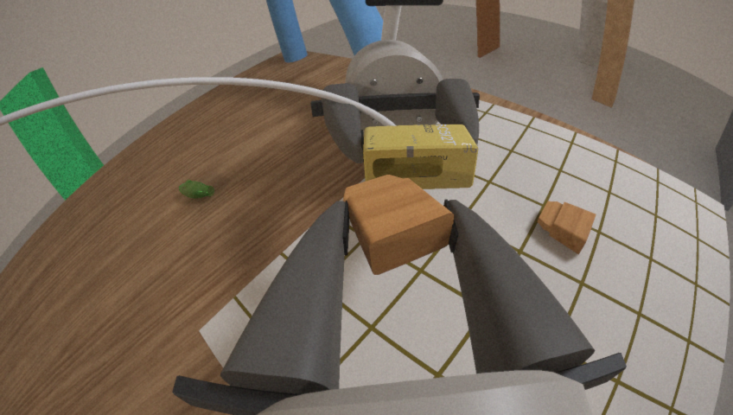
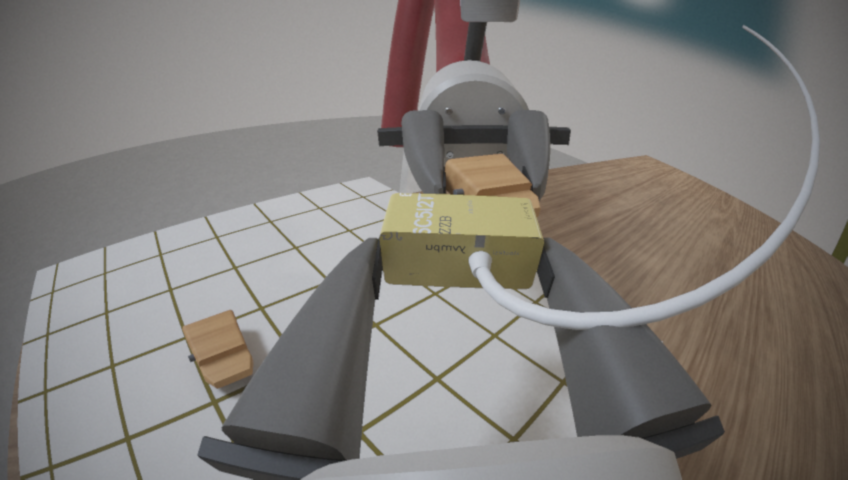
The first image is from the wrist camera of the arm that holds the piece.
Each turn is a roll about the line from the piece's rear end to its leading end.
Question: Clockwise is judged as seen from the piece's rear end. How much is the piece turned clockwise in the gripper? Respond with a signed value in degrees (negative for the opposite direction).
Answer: -5
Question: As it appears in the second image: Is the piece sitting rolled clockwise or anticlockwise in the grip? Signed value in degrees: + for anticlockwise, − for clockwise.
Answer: -5
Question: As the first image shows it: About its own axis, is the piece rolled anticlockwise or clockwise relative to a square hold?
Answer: Anticlockwise
